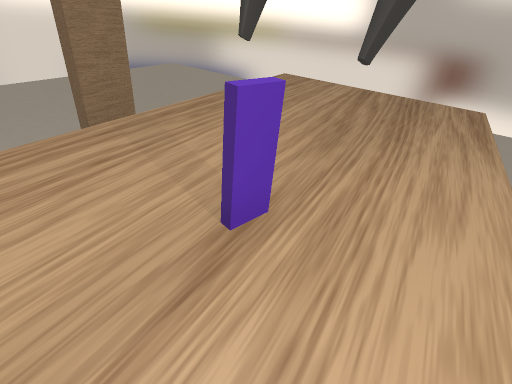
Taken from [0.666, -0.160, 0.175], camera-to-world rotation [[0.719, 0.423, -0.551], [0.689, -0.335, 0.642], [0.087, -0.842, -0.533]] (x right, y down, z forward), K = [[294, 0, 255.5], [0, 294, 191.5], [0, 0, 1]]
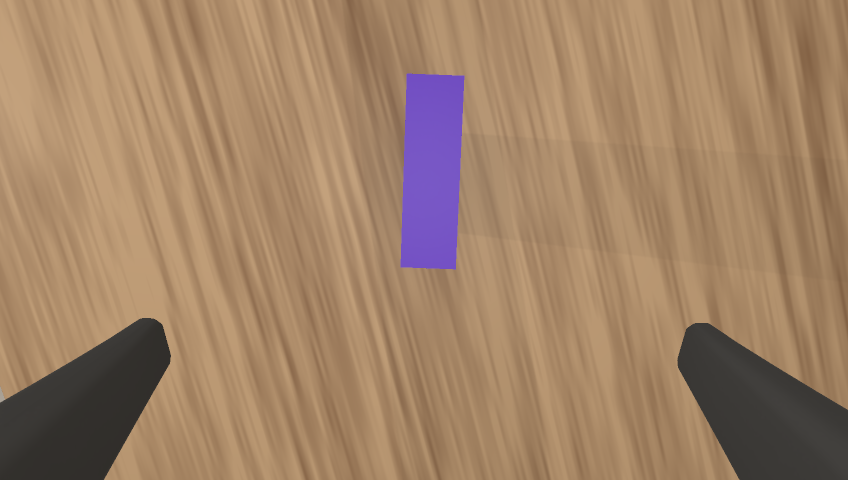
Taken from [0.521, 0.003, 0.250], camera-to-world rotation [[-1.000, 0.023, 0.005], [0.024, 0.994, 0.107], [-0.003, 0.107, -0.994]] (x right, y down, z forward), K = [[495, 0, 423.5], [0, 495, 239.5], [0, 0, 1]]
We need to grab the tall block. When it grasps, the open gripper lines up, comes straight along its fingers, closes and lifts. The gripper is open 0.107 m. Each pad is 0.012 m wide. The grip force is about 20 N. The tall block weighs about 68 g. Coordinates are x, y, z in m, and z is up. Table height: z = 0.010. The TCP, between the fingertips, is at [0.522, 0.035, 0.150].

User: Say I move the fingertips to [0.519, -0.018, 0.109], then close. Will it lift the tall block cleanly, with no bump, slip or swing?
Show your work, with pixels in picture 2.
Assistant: Open fingertips: [237, 108] and [620, 111]
Their height above the table: 0.099 m
Way in: clear.
The fingers overlap it by 0.025 m from their tips.
Width at the pads: 0.013 m
Once gripped, the pads press on it head-on.
Weight: about 68 g
Center of mass: [429, 177]
The pads can hold that.
Answer: Yes.

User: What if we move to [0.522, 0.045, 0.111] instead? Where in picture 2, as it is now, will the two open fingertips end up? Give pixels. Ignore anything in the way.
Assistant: [240, 332] and [610, 335]

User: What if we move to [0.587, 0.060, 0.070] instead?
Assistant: [108, 344] and [394, 346]

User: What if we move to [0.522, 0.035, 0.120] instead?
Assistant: [225, 305] and [623, 309]

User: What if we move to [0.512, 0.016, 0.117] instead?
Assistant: [262, 232] and [658, 235]
